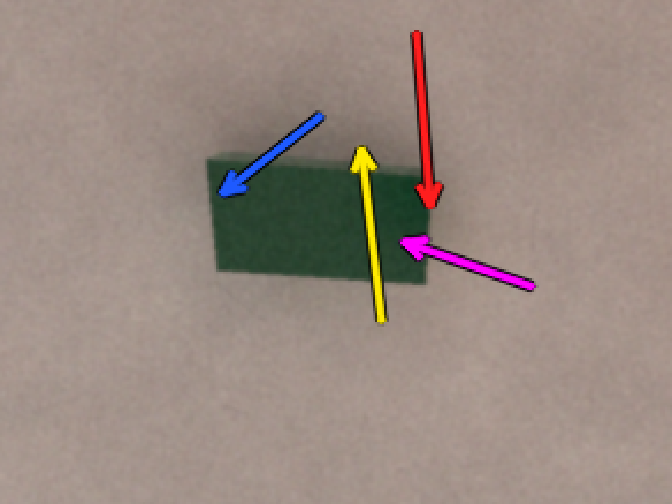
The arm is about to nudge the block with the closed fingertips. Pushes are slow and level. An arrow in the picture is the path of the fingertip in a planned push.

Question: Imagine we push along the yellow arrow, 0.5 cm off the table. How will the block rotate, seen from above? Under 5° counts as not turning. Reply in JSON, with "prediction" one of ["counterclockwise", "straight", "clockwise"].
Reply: {"prediction": "counterclockwise"}
